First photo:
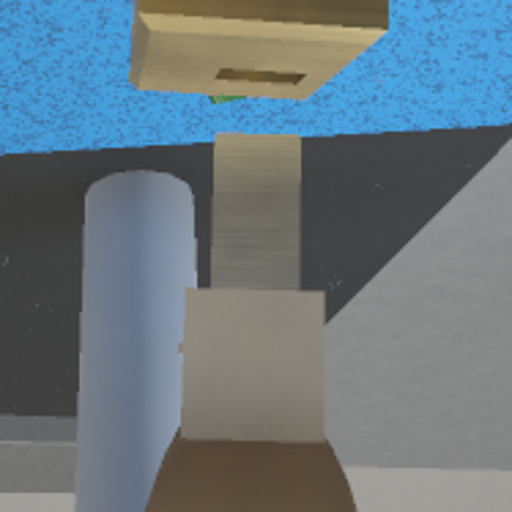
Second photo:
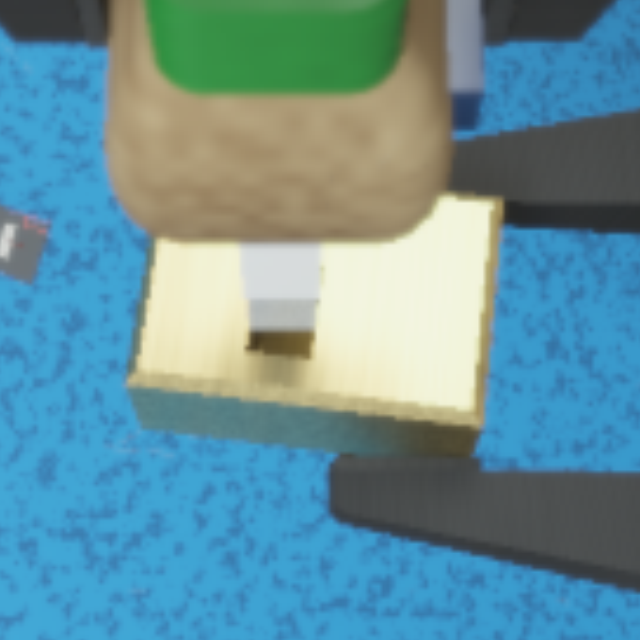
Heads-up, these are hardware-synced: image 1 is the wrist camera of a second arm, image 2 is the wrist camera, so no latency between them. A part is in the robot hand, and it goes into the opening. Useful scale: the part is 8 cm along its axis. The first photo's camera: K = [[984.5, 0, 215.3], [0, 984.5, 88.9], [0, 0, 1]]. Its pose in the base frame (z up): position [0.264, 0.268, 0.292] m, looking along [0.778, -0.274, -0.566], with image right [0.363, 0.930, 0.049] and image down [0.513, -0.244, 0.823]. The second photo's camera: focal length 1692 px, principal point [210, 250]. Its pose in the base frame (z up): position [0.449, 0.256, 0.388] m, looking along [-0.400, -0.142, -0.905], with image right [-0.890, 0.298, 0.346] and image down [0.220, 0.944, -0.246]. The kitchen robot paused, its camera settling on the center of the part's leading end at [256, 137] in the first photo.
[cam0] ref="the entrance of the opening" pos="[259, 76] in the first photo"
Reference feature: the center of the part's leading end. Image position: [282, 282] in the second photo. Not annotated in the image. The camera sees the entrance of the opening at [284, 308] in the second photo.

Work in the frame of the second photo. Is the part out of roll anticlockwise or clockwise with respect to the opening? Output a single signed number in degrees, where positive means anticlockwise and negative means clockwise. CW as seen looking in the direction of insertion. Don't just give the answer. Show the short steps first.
Across its tip, its midline runs from [251, 282] to [314, 282]
Matched to the opening, that would run from [251, 278] to [314, 286]
So it's rolled about 7° anticlockwise
Answer: 7
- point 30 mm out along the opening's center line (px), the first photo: [251, 308]
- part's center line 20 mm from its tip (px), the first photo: [253, 293]
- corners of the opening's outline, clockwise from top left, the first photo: [220, 68], [307, 73], [296, 84], [214, 79]
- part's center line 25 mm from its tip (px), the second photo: [281, 195]
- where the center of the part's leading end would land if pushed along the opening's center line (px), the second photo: [284, 307]
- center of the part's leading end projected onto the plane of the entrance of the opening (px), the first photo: [259, 76]
